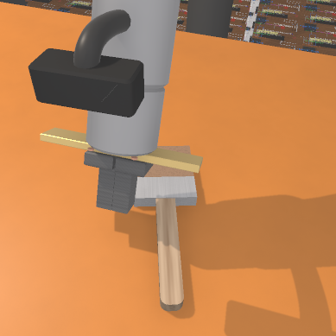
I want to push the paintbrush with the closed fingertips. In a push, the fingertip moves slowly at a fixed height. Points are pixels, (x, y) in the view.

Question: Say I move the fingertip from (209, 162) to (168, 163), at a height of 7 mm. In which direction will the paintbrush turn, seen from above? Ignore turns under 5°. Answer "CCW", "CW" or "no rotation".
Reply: CCW
